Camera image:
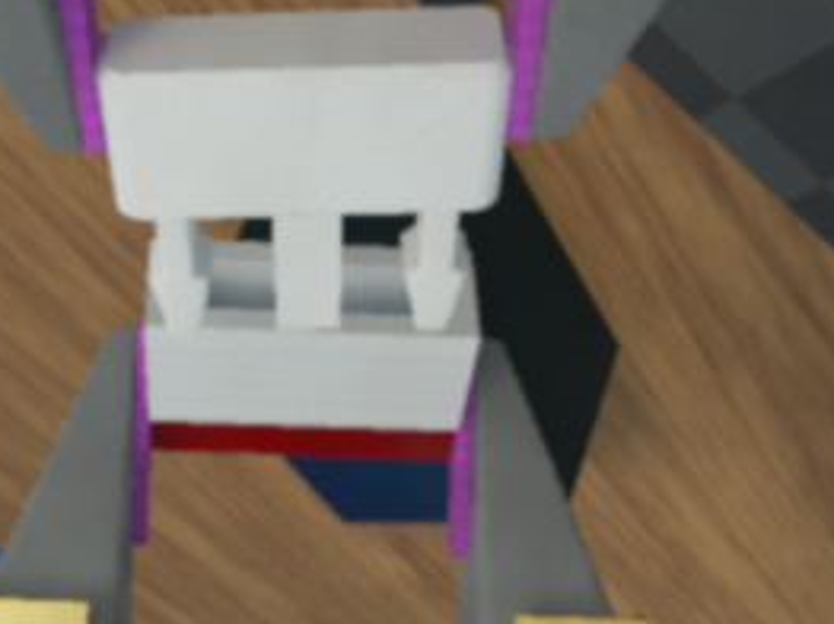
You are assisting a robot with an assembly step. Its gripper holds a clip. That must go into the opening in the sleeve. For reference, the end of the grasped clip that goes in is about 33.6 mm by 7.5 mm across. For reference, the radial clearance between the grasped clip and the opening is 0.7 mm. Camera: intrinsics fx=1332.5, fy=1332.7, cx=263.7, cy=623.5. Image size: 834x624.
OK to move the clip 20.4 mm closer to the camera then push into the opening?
No. That move goes the wrong way. Swing the clip's rear end 4° right, pivoting on its leading end. Shift the clip 20.4 mm farther from the camera. Then push it straight in.

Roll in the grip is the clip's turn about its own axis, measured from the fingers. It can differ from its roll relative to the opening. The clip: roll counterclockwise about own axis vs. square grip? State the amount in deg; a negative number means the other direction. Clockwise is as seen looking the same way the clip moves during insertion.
0

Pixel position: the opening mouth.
[312, 287]

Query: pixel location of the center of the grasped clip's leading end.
[308, 307]

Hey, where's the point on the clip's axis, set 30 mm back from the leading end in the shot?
[304, 65]

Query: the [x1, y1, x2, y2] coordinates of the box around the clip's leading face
[170, 280, 447, 335]

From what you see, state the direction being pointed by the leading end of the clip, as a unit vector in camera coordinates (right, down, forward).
[0.04, 0.55, 0.84]

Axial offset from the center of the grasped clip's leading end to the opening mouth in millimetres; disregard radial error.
15.7 mm

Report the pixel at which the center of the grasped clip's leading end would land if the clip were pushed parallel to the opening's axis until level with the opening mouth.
[299, 404]

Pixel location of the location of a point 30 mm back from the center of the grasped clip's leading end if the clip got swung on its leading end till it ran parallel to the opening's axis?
[329, 65]
